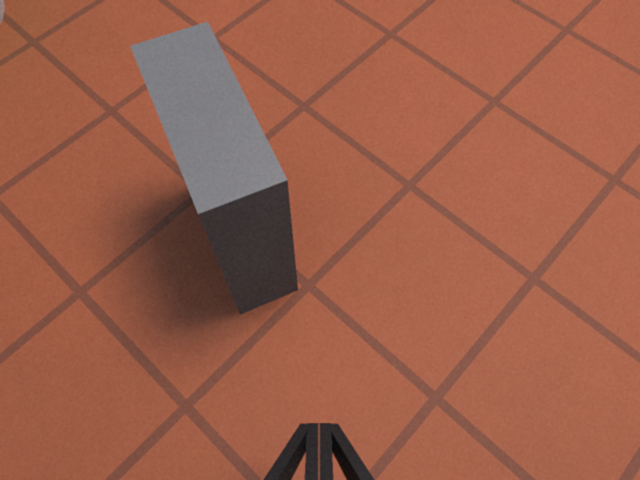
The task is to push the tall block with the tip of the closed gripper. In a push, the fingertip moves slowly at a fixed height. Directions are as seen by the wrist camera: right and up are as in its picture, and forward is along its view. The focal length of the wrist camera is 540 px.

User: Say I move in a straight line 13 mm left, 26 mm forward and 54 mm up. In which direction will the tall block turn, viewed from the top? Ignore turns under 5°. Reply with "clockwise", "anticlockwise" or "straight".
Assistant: anticlockwise

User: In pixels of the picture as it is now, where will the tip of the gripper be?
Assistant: (270, 202)

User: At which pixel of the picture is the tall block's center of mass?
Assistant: (225, 184)

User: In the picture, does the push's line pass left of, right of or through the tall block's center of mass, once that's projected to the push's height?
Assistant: Right of it

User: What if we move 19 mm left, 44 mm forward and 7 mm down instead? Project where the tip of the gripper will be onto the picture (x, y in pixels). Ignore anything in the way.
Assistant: (256, 403)

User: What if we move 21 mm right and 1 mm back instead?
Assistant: (415, 434)

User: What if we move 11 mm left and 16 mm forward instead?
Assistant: (275, 407)

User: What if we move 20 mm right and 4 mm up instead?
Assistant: (405, 413)

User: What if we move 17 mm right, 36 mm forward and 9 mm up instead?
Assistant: (378, 356)

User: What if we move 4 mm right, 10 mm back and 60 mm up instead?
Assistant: (338, 161)
